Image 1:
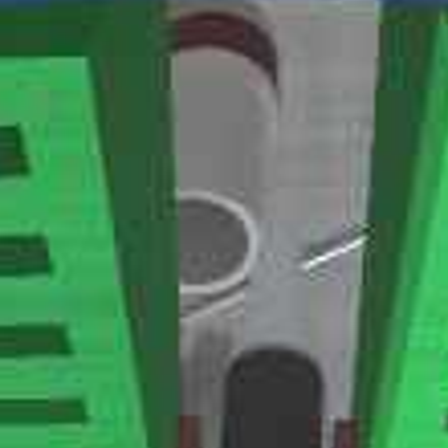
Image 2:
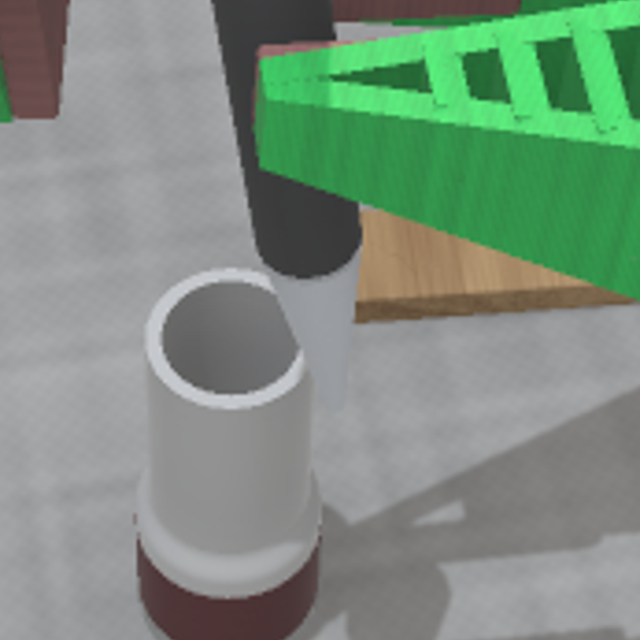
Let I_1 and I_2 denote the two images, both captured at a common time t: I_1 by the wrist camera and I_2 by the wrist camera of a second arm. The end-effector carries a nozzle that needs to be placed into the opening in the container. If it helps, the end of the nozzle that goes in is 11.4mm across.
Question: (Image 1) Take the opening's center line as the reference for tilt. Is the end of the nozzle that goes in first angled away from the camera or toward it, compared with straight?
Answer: toward
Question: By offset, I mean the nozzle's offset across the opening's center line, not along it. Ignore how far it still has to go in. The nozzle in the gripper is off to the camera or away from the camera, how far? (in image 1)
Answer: To the camera, 11 mm.
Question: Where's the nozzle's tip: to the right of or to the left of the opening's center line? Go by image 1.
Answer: right
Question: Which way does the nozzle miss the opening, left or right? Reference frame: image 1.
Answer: right
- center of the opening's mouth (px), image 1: (192, 242)
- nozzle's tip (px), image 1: (281, 196)
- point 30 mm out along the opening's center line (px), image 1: (175, 393)
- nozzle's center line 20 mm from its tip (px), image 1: (277, 307)
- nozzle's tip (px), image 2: (335, 404)
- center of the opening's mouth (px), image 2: (230, 337)
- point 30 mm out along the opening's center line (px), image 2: (232, 173)
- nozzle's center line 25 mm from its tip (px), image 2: (314, 270)
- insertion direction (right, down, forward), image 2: [-0.03, 0.70, 0.71]
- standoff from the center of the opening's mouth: 3 mm
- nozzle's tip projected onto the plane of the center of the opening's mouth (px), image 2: (334, 418)
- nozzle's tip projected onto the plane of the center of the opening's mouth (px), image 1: (281, 185)
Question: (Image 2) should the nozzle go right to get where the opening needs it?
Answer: no
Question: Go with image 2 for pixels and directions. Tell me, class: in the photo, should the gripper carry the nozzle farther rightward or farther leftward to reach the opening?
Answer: It should carry it farther leftward.
